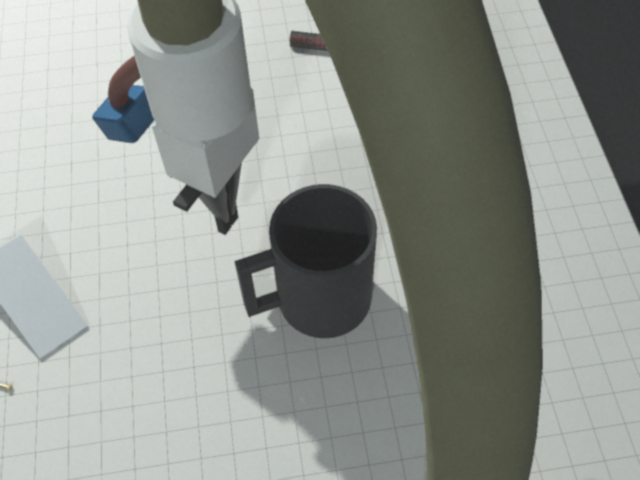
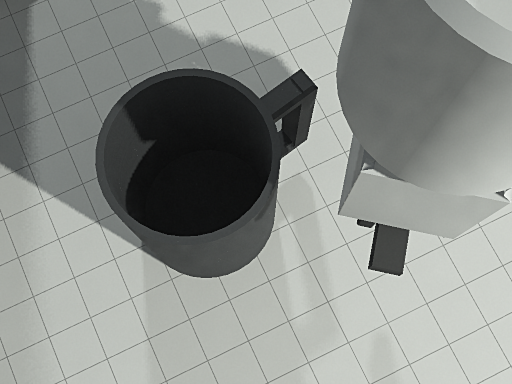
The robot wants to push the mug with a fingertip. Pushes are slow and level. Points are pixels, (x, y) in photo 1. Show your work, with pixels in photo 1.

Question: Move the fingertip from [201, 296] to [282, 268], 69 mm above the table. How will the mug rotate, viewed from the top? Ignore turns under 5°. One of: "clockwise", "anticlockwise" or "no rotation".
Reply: Center of mass: [316, 271]
Looking along the push, its line passes 1 mm right of the center of mass.
That leaves almost no lever to turn it.
Answer: no rotation
